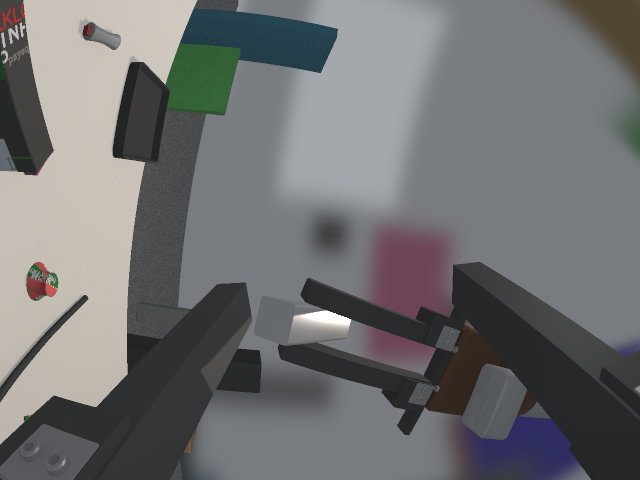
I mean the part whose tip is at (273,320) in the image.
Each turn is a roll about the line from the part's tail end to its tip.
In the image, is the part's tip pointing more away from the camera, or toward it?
Toward
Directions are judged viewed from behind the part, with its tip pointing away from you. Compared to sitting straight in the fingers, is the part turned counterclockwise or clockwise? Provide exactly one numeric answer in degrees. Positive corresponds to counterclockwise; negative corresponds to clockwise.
-11
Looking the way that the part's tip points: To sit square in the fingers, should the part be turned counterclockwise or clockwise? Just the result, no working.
Counterclockwise
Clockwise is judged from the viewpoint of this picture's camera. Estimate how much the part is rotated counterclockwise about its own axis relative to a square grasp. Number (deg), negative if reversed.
11
